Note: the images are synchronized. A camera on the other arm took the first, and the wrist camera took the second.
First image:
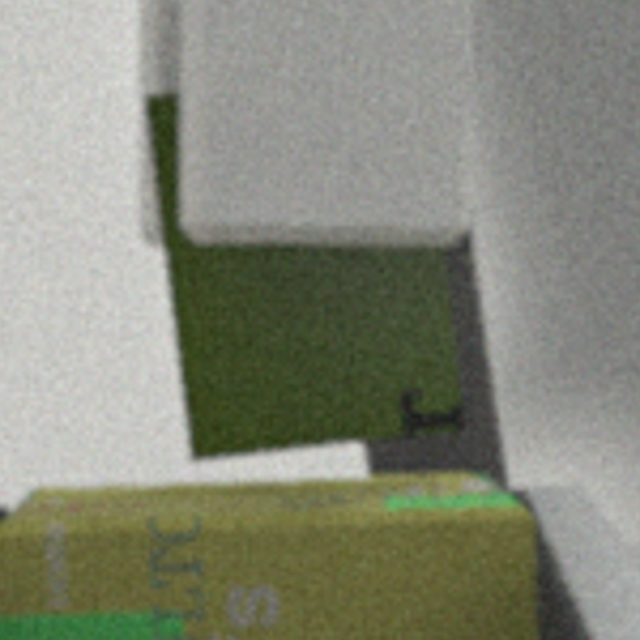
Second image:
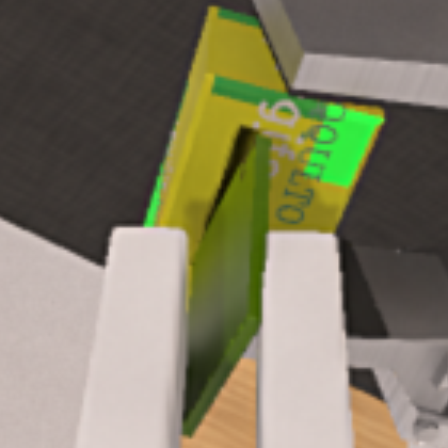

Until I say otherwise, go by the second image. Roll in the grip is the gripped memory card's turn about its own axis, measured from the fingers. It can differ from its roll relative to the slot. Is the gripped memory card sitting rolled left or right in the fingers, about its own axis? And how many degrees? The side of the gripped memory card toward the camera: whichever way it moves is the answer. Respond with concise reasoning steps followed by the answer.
Across its leading end, its midline runs from (223, 196) to (237, 201)
Square in the fingers, that would run from (222, 198) to (238, 199)
So it's rolled about 20° right
Answer: Right, 20 deg
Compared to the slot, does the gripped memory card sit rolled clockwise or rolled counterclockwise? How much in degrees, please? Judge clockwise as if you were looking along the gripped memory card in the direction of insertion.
Clockwise, 5 deg
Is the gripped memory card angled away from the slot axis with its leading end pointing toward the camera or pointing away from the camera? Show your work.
If it were straight, the gripped memory card would be seen about 37° from end-on
It's seen about 42° from end-on
Its back end leans 42 - 37 = 5° away from the camera, so its leading end points toward the camera
Answer: Toward
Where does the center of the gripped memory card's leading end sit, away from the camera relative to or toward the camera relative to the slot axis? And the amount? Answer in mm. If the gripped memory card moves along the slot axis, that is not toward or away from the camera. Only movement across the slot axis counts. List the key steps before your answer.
The second image: leading end at (230, 198), slot at (225, 201)
The first image: leading end at (327, 445), slot at (291, 488)
Let g be the gap along the axis, d the offset away from the second image's camera, and s the offset to the right in the second image
s ≈ 0.7 mm
In the second image it looks -0.4 mm out along the axis: 0.6 g + 0.8 d = -0.4
In the first image it looks 3.6 mm out along the axis: 0.99 g - 0.03 d - 0.12 s = 3.6
Solving: g = 3.6 mm, d = -3.2 mm
Answer: Toward, 3.2 mm
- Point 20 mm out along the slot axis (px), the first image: (284, 258)
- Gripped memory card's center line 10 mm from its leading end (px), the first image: (313, 332)
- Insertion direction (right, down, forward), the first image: [0.03, 1.00, 0.06]
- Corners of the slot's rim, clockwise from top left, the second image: (240, 127), (260, 133), (211, 268), (193, 264)
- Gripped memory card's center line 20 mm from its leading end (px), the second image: (223, 306)
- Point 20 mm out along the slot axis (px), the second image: (222, 296)
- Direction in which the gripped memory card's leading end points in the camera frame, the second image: [0.04, -0.73, 0.68]
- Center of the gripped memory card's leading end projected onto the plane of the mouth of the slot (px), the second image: (231, 183)
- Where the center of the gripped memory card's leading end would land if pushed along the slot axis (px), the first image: (329, 486)
